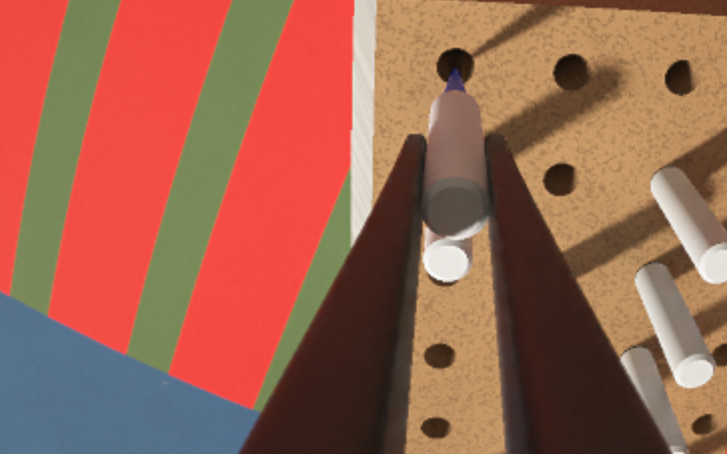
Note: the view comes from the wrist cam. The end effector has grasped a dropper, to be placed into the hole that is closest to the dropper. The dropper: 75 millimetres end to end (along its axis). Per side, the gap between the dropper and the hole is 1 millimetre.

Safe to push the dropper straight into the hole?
Yes. It's lined up and straight, so slide it straight in.
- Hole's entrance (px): (455,66)
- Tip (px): (455,71)
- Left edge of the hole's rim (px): (436,66)
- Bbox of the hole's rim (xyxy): [436, 48, 474, 85]
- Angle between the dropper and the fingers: 0 degrees
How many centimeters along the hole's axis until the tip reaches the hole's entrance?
Unclear when looking along the axis: probably 0 to 1.8 cm. A side view would help.
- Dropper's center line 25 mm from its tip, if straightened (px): (455,103)
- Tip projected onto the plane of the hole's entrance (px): (455,67)
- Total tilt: 0 degrees
